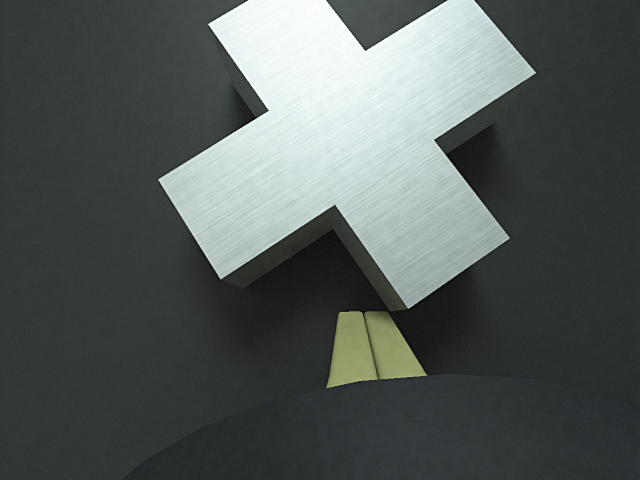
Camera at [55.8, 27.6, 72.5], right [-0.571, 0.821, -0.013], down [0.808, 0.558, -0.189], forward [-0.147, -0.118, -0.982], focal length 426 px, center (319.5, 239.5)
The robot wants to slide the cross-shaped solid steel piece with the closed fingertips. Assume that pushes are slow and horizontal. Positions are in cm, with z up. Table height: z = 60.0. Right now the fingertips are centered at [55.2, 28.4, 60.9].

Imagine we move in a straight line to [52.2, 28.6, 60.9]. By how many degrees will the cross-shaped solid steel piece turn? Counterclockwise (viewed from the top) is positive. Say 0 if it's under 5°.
23

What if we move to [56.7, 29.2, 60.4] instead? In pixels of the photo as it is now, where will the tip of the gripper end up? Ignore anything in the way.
[354, 385]
